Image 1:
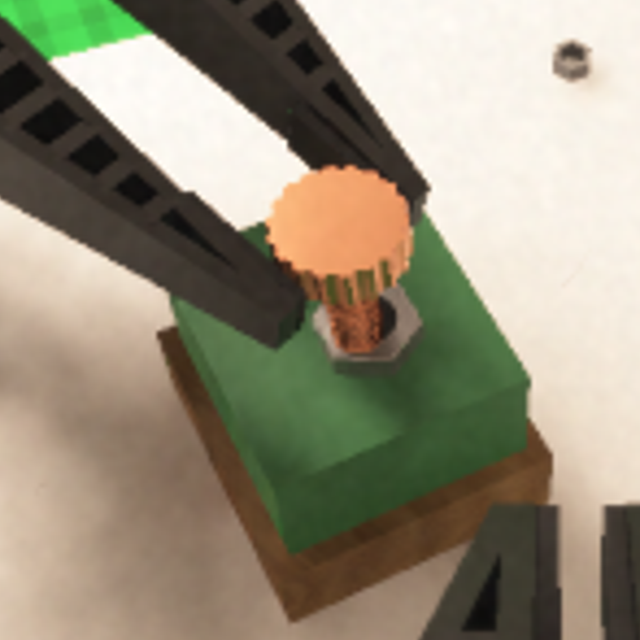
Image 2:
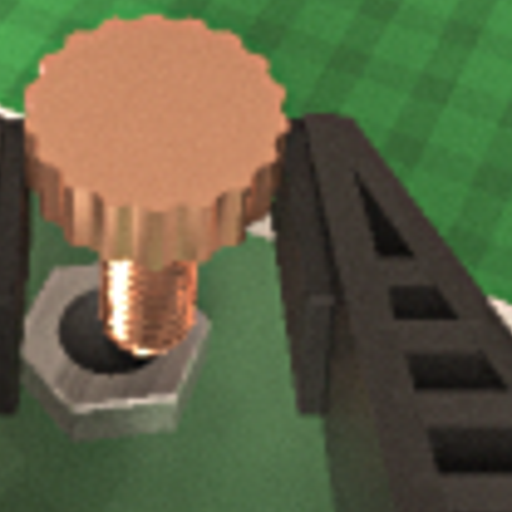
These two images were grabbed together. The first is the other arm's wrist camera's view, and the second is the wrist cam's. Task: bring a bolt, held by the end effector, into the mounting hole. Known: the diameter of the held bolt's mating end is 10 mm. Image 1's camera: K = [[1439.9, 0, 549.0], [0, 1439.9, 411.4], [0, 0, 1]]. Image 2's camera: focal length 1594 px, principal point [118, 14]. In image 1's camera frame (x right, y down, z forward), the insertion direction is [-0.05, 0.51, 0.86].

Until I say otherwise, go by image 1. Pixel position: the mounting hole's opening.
[366, 318]
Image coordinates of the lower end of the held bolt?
[358, 333]
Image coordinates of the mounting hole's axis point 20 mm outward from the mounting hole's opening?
[359, 254]
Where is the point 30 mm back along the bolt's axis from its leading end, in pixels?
[339, 232]
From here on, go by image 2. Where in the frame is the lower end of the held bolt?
[147, 316]
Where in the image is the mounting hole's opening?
[112, 329]
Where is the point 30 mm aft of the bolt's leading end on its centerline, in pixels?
[154, 130]
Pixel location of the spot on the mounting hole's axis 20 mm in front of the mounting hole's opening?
[111, 204]
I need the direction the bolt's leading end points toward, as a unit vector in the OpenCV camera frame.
[-0.01, 0.71, 0.71]
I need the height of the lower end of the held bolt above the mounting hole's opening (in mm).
0.4 mm
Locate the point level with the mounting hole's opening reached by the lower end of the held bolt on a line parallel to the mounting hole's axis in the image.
[147, 318]
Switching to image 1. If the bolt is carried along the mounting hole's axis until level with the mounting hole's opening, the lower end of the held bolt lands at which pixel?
[358, 334]
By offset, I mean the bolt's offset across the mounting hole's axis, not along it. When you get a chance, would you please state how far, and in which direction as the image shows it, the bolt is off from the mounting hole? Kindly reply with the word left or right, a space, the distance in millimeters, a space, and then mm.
left 1.9 mm
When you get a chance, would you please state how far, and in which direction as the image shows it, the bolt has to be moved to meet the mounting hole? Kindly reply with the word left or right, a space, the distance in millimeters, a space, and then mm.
right 1.9 mm
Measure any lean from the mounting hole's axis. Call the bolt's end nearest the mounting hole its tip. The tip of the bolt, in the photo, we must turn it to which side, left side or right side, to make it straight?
left
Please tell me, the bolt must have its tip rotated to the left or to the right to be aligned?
To the left.
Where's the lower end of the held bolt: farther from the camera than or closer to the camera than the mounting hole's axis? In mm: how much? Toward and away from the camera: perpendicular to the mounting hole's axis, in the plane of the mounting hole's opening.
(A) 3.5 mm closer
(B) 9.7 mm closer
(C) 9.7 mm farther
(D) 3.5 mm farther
A
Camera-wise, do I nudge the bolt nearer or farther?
farther
